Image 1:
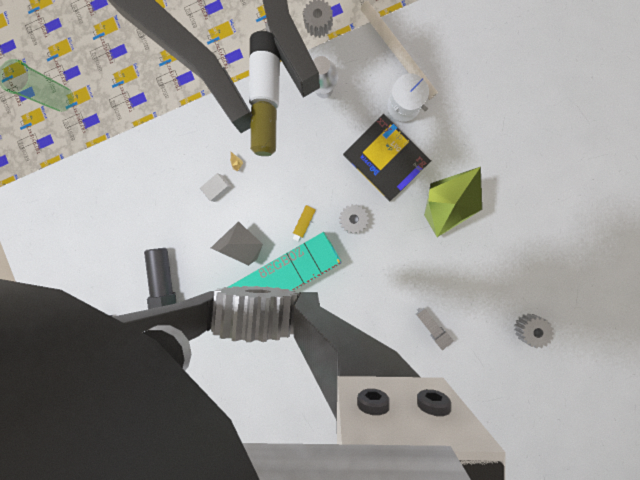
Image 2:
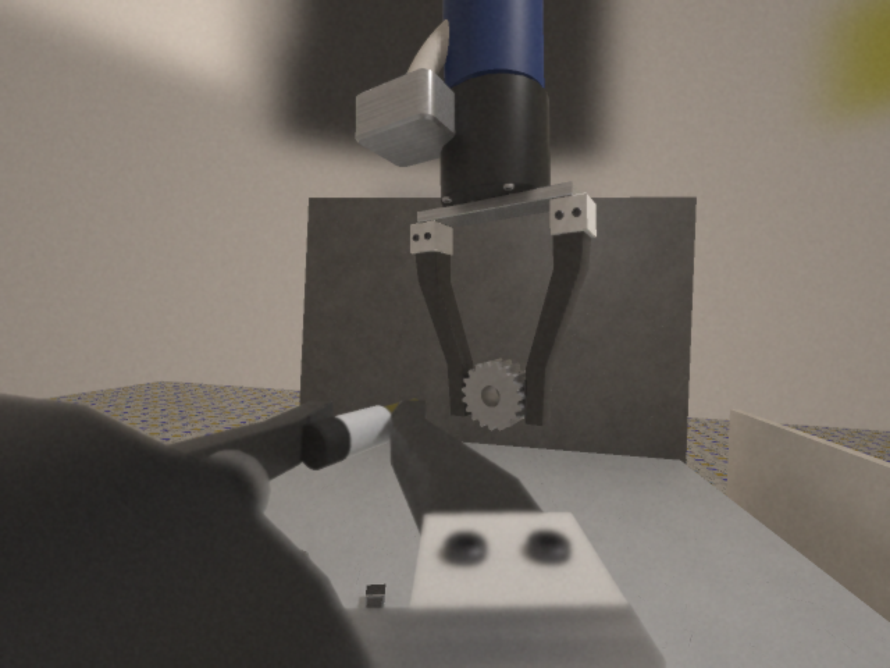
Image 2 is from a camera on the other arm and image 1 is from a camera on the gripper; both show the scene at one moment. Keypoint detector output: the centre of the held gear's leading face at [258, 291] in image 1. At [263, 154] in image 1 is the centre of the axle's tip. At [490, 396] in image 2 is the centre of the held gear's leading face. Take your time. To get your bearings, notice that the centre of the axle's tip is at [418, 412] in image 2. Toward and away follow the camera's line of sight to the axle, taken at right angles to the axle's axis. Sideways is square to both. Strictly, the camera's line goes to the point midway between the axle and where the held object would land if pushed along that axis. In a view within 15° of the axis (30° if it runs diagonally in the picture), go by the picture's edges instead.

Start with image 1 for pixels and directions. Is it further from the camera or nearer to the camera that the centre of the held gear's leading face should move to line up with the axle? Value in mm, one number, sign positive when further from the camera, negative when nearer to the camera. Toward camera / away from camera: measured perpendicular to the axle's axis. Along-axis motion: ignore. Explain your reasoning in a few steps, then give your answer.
Image 1: leading end at [258, 291], axle at [263, 154]
Image 2: leading end at [490, 396], axle at [418, 412]
Let g be the gap along the axis, d the offset away from image 1's camera, and s the offset to the right in image 1
s ≈ -1.1 mm
In image 1 it looks 58.6 mm out along the axis: 0.96 g + 0.28 d = 58.6
In image 2 it looks 3.6 mm across the axis (down is positive): 0.99 d - 0.11 s = 3.6
Solving: g = 60.0 mm, d = 3.5 mm
=> -3.5
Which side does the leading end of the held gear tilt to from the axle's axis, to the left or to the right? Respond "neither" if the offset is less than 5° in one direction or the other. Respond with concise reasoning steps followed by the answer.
Leading end at [258, 291]
10 mm back along its center line: [256, 314]
If it were straight, that would be at [257, 313]
The difference has a component of 1.5 px to the left
At about 2.35 px/mm, that's 1.5 / 2.35 = 0.6 mm
Its back end leans asin(0.6 / 10) = 3° that way, so its leading end points to the right
=> neither
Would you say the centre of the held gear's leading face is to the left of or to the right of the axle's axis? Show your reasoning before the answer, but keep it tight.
Leading end at [258, 291], axle at [263, 154]
Gap along the axis ≈ 60.0 mm
Pushed straight on, it lands at [260, 156]
Its miss has a component of 2.6 px to the left
Scale that way ≈ 2.33 px/mm
Offset = 2.6 / 2.33 = 1.1 mm
=> left
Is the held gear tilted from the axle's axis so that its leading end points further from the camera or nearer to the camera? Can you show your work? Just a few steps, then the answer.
If it were straight, the held gear would be seen about 100° from end-on
It's seen about 98° from end-on
Its back end leans 100 - 98 = 2° nearer to the camera, so its leading end points further from the camera
=> further
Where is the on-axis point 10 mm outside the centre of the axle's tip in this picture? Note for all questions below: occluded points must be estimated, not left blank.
[262, 176]
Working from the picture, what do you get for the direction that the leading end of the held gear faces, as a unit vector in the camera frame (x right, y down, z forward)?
[0.07, -0.99, 0.08]
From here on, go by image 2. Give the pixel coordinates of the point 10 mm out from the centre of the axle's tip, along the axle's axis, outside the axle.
[432, 407]
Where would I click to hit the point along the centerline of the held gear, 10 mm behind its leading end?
[499, 392]
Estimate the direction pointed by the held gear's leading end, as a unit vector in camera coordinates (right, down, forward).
[-0.55, 0.05, -0.83]
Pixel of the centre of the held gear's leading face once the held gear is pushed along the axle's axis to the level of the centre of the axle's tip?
[422, 420]
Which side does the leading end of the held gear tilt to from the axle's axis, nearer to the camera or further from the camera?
further
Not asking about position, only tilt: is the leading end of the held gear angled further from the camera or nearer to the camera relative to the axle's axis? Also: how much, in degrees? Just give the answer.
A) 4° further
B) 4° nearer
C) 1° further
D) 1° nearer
A
